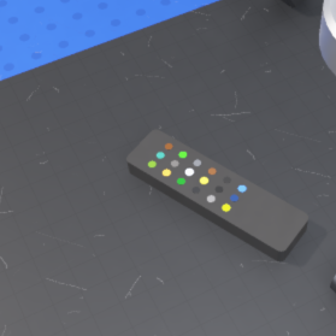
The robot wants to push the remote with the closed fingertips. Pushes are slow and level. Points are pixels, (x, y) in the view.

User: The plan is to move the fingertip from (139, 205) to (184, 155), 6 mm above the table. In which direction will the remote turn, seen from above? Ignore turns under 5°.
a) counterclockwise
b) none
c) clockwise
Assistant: c
